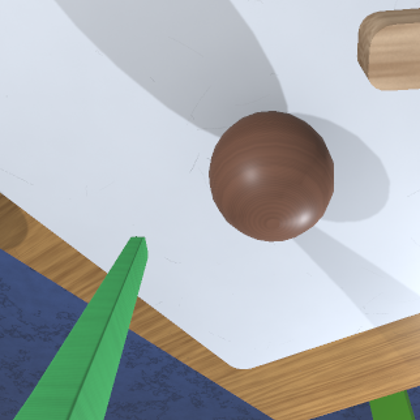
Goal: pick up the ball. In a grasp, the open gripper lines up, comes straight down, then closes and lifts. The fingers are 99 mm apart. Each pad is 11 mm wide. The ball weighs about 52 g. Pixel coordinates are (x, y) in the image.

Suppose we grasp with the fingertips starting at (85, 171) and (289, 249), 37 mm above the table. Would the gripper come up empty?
Yes.
